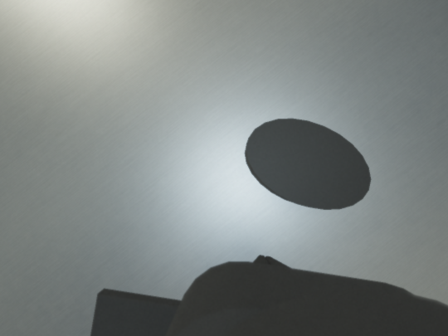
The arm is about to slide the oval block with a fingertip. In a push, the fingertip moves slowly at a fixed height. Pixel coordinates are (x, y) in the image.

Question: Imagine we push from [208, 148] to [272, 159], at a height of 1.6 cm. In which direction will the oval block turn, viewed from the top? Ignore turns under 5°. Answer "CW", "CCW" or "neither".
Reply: neither
